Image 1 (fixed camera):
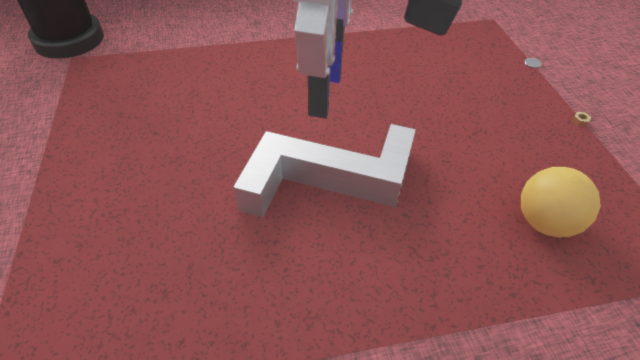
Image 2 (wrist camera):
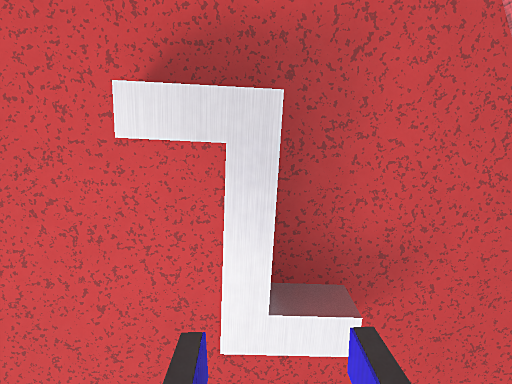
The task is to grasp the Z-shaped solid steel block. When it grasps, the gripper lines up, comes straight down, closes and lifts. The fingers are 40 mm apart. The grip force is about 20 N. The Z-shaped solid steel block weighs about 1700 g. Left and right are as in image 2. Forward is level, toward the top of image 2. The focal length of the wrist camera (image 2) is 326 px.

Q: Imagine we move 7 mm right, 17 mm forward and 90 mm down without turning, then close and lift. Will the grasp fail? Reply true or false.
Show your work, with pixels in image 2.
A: Open fingertips: (238, 204) and (312, 203)
Their height above the table: 21 mm
Way in: a finger hits the Z-shaped solid steel block at (237, 226).
Answer: true
